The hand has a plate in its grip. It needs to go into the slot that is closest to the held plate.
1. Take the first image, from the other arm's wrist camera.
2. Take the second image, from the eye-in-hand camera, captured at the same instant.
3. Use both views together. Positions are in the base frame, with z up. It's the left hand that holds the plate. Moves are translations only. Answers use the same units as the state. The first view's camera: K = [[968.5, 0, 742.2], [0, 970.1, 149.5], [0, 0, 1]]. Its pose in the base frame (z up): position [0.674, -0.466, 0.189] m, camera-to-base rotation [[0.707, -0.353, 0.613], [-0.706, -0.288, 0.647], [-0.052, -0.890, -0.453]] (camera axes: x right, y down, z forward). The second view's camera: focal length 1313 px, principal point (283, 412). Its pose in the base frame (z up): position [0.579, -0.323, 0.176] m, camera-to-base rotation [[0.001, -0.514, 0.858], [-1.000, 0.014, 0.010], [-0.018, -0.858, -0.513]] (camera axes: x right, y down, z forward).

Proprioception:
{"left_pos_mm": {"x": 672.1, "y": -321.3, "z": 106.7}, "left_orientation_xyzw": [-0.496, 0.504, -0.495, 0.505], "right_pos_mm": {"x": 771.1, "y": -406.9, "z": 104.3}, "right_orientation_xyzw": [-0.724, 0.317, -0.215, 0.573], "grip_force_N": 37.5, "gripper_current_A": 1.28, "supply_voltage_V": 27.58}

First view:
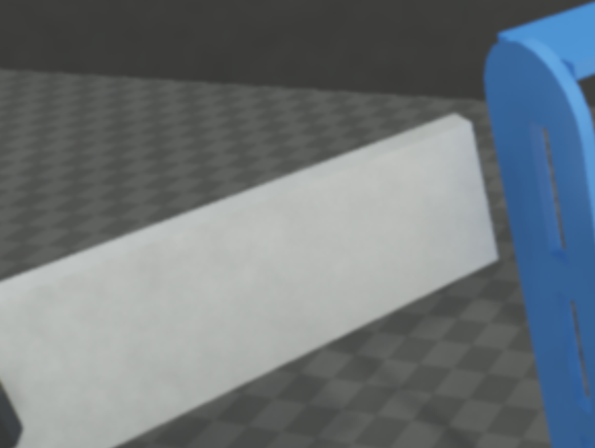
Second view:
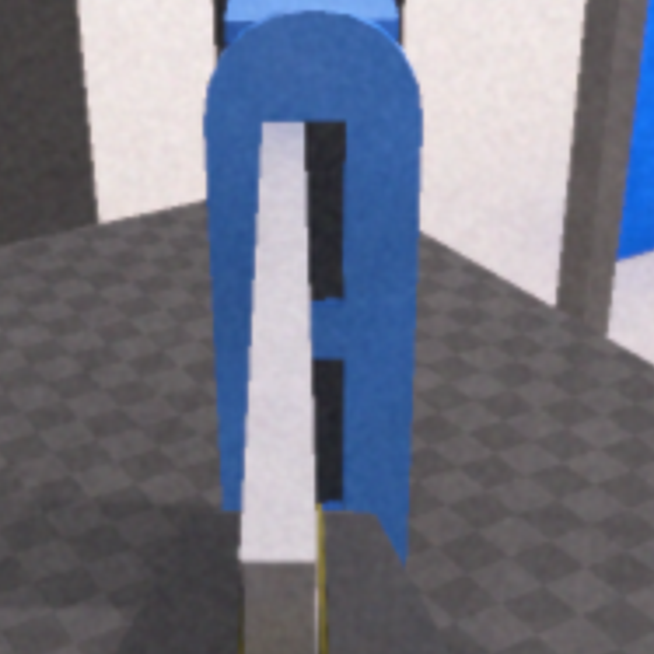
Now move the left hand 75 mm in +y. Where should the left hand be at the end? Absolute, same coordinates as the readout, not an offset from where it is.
{"x": 672.1, "y": -246.3, "z": 106.7}
